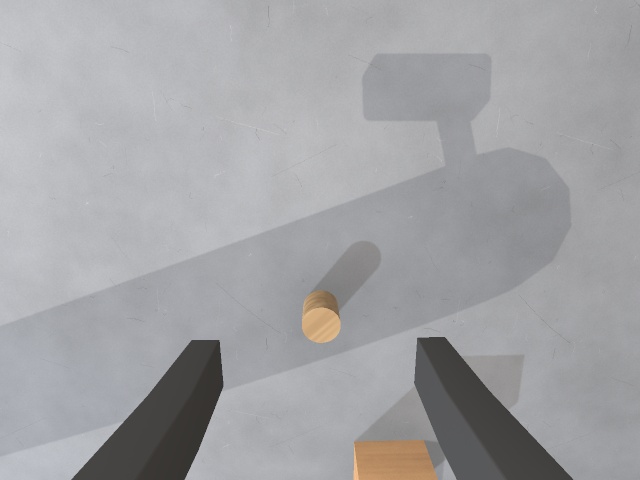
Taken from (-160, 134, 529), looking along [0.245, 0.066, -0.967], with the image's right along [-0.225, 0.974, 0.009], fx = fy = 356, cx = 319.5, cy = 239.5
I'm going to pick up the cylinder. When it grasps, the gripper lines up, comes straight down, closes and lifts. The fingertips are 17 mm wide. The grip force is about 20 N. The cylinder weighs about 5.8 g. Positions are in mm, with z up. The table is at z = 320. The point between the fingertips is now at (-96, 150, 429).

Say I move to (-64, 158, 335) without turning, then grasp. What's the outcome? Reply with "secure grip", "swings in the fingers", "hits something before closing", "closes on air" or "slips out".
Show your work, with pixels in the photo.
Open fingertips: (268, 319) and (372, 318)
Their height above the table: 15 mm
Way in: clear.
The fingers overlap it by 9 mm from their tips.
Width at the pads: 21 mm
Once gripped, the pads press on it head-on.
Weight: about 5.8 g
Center of mass: (321, 315), 1 mm horizontally from the middle of where it's gripped
The pads can hold that.
Answer: secure grip

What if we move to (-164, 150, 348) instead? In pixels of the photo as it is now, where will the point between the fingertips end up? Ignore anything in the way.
(348, 147)

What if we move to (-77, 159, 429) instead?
(331, 415)
